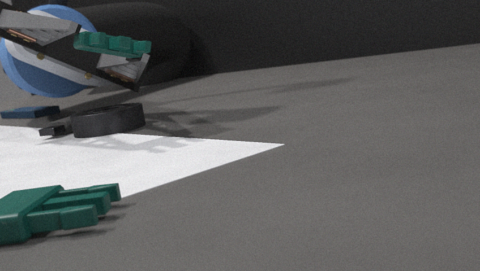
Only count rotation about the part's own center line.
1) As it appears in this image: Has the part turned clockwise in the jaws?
no
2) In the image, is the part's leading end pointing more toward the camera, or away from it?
toward
